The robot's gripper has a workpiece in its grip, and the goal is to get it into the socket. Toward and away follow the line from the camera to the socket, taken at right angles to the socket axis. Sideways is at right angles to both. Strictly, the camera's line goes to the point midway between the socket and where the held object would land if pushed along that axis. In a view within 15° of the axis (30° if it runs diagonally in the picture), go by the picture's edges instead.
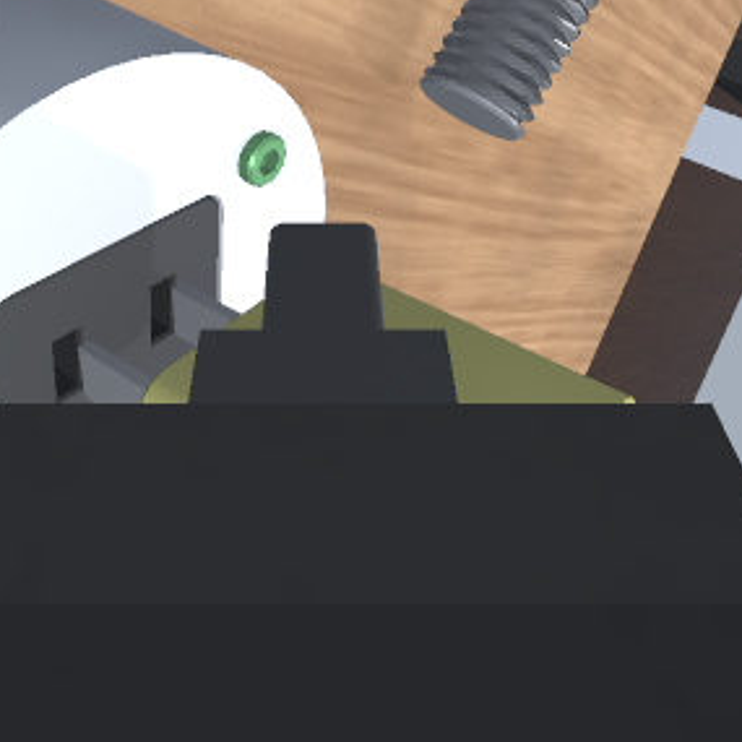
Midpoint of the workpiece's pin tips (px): x=132, y=335
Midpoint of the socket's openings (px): x=118, y=337
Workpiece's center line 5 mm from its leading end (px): x=165, y=355
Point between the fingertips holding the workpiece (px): x=322, y=414
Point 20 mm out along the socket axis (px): x=252, y=436
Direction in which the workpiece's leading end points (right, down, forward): [-0.78, -0.28, 0.56]
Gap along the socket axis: 1.5 mm
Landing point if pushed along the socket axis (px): x=123, y=329
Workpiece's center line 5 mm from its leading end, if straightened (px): x=164, y=358
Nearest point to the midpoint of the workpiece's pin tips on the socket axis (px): x=127, y=343
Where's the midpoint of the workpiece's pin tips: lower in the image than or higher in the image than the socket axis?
Higher
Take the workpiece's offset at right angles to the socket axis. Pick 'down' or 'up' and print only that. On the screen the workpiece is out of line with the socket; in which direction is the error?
up
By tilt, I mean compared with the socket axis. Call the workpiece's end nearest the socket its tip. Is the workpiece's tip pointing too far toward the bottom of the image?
Yes
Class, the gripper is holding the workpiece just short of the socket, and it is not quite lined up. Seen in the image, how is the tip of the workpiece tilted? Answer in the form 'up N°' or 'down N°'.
down 4.0°
